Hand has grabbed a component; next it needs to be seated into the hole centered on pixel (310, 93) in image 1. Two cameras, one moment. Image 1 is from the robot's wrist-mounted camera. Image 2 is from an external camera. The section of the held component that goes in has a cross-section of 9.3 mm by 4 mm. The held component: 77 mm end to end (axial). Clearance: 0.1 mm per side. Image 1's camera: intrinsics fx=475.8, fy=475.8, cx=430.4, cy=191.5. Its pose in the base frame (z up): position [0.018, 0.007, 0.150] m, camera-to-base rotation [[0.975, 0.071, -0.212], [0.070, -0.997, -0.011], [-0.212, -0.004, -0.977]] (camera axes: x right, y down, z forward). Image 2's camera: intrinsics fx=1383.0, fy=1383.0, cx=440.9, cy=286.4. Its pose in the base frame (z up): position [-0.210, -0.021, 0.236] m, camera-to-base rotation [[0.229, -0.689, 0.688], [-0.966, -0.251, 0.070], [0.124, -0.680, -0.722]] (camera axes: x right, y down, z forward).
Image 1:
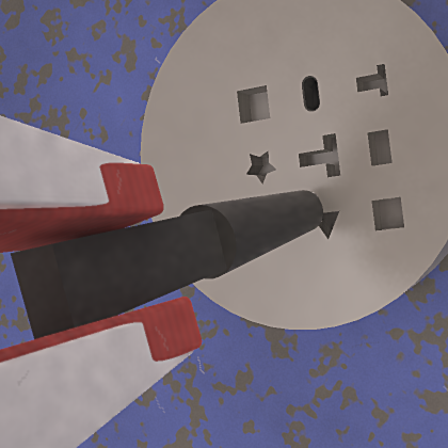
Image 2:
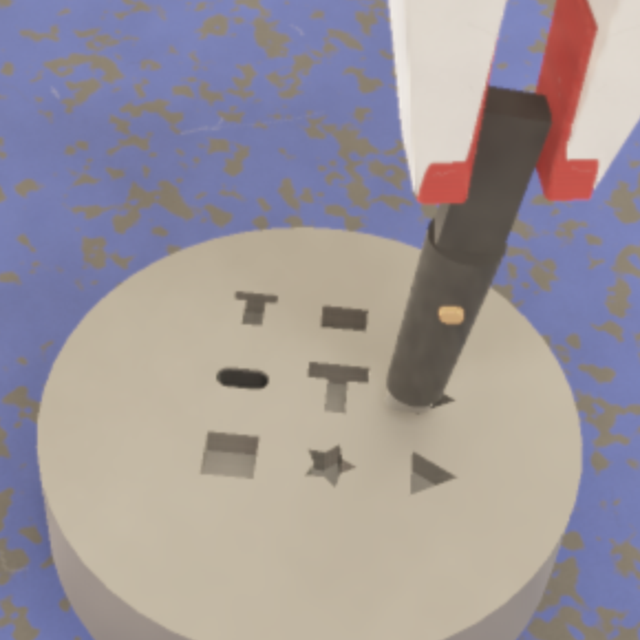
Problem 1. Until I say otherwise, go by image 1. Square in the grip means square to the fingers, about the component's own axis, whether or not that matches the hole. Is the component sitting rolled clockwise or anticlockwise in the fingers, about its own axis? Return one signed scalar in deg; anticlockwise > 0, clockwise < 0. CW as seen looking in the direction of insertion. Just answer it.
-7
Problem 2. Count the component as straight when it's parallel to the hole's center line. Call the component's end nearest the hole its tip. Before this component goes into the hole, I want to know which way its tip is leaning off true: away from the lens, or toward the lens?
Away from the lens
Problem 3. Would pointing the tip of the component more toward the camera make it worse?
No
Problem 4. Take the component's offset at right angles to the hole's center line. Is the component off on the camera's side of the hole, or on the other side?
the camera's side
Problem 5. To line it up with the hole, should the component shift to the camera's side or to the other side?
the other side
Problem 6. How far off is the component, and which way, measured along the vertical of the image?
31.4 mm toward the bottom
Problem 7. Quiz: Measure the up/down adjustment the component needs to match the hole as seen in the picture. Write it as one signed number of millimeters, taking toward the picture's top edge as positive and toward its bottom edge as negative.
+31.4 mm
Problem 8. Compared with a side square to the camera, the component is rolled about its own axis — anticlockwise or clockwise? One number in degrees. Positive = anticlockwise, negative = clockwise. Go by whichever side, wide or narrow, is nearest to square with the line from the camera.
-5
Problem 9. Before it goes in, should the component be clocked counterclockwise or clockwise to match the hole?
clockwise
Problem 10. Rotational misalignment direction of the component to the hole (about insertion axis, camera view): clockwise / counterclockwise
counterclockwise
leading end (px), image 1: (314, 207)
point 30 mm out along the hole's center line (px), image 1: (248, 65)
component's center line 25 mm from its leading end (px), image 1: (267, 222)
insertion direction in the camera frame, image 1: [0.21, 0.00, 0.98]
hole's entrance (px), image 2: (242, 378)
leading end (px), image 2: (407, 404)
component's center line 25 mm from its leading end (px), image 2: (437, 320)
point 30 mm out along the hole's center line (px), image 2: (246, 272)
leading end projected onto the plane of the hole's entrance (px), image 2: (407, 406)
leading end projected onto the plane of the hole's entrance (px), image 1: (315, 207)
